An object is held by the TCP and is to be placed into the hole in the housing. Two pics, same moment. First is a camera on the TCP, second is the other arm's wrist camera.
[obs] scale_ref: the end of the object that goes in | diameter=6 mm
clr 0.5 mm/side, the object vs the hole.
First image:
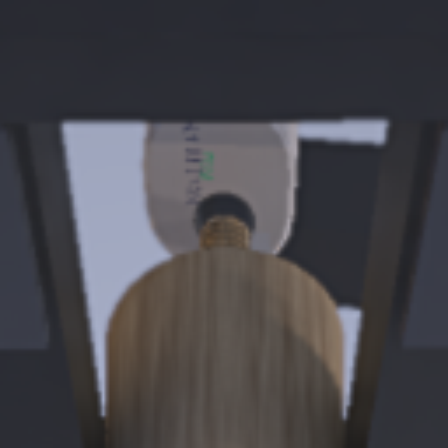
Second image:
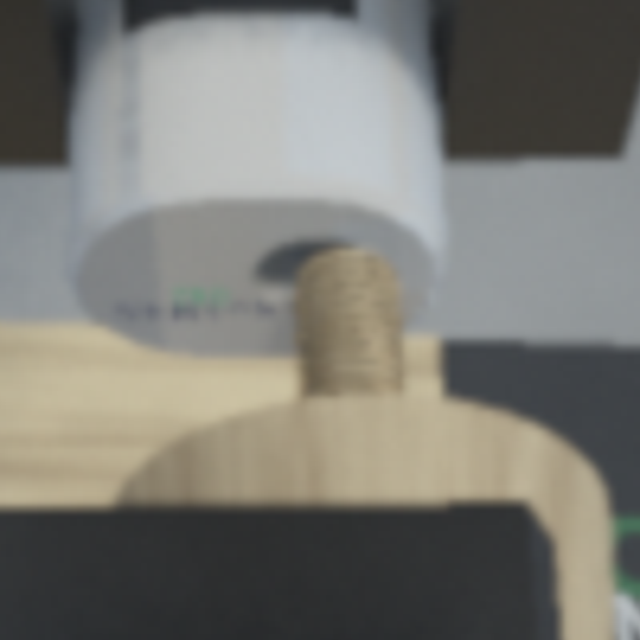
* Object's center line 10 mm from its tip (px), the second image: [352, 430]
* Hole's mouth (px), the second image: [314, 276]
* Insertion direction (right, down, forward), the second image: [-0.01, -0.94, 0.34]
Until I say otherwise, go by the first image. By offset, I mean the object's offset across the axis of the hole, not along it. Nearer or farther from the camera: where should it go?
nearer
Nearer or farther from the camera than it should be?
farther
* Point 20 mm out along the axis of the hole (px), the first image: [212, 363]
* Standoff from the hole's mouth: 0 mm
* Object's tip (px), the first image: [224, 238]
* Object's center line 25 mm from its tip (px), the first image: [225, 416]
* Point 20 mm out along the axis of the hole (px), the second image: [322, 599]
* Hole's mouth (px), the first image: [224, 221]
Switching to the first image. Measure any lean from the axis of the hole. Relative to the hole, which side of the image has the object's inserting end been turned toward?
Left
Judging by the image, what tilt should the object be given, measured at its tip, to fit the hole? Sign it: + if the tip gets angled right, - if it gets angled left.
4°
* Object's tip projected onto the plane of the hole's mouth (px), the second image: [346, 275]
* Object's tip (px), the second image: [347, 280]
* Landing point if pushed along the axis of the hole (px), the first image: [224, 236]
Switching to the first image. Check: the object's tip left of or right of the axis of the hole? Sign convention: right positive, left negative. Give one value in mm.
0
